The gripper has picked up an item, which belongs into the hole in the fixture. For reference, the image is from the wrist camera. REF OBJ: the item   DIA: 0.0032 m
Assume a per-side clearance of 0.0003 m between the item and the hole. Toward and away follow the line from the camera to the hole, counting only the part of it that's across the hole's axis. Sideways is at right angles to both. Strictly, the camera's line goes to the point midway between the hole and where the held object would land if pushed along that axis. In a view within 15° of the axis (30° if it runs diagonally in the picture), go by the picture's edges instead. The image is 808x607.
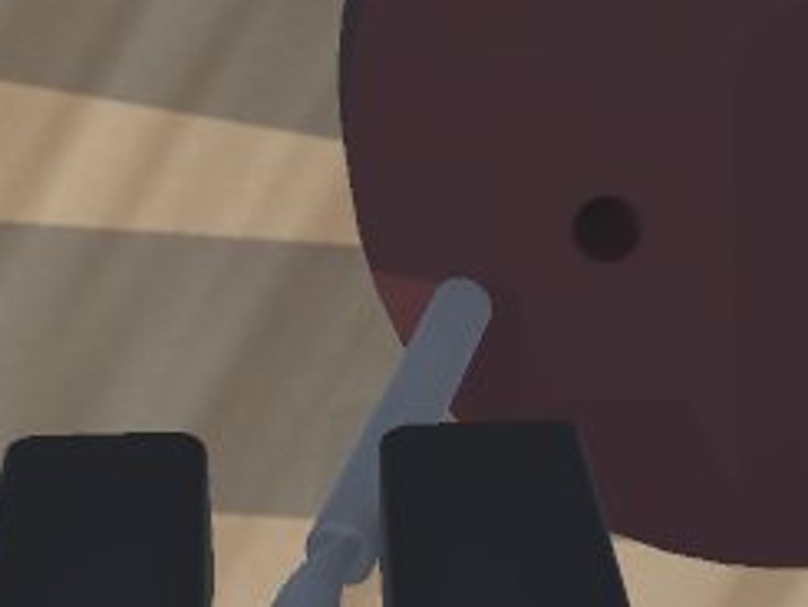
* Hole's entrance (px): [607, 231]
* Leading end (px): [464, 302]
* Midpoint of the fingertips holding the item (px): [294, 502]
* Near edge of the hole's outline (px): [594, 201]
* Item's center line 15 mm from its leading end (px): [391, 449]
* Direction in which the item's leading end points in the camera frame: [0.31, -0.24, 0.92]
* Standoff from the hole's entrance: 6 mm
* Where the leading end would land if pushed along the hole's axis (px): [454, 267]
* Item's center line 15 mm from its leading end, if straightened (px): [494, 407]

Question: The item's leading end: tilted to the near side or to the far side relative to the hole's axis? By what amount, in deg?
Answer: Near side, 1°

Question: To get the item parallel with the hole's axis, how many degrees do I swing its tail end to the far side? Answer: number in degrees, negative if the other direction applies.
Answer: -1

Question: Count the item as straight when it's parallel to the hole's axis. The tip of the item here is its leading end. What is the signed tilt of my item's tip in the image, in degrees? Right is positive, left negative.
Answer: 21°

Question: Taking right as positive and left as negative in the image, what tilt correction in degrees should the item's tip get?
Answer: -21°
